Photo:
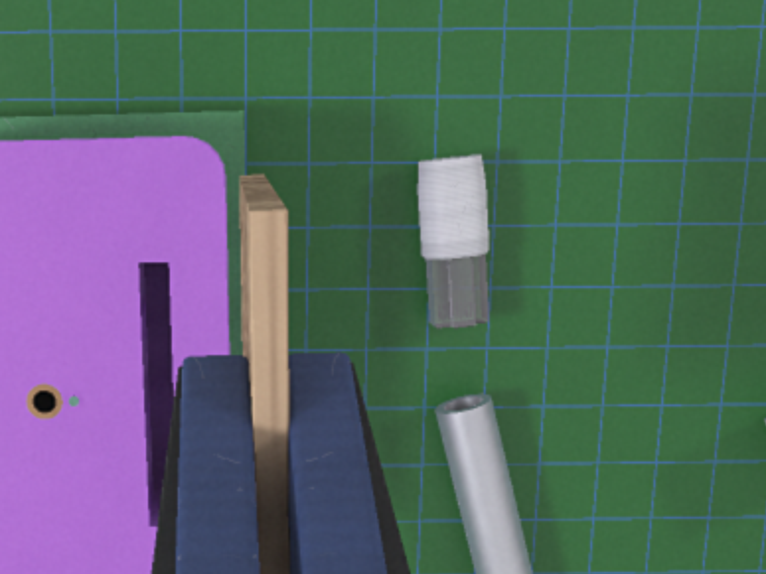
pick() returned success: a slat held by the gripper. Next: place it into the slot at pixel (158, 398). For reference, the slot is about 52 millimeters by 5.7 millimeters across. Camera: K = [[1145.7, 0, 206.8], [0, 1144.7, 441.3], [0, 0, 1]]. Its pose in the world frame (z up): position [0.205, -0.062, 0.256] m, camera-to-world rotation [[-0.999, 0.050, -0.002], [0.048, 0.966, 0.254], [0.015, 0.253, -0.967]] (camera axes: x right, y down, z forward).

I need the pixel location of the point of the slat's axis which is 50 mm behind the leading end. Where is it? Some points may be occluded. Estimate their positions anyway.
(267, 437)
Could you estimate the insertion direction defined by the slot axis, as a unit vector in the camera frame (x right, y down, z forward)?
[-0.02, -0.25, 0.97]
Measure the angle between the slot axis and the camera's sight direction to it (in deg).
13 degrees
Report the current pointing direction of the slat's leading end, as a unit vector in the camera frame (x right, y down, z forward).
[0.01, -0.28, 0.96]
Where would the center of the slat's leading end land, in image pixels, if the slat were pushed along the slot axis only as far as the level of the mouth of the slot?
(240, 303)
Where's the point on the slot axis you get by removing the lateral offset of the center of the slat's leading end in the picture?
(151, 464)
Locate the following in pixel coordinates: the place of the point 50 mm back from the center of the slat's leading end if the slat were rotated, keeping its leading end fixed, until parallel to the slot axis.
(279, 426)
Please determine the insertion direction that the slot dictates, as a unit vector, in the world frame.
[0.00, 0.00, -1.00]
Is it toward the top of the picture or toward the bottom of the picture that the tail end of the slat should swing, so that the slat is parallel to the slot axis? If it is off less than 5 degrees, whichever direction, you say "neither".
neither
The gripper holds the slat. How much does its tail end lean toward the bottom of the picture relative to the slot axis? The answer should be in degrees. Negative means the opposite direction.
1
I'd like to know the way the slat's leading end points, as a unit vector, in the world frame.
[-0.03, -0.02, -1.00]
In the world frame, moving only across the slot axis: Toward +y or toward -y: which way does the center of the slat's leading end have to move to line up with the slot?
+y
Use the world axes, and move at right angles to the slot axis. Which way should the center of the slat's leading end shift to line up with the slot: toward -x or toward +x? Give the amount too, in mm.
+x, 16.5 mm
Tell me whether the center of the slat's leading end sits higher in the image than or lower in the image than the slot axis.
Higher
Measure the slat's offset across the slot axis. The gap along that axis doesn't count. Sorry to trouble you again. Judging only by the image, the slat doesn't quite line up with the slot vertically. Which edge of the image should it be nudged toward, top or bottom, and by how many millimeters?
Bottom, 18.3 mm
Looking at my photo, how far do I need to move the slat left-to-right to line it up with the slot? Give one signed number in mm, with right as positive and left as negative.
-15.6 mm
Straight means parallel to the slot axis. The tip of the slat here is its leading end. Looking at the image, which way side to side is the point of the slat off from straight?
Right
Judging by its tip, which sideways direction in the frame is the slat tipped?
Right
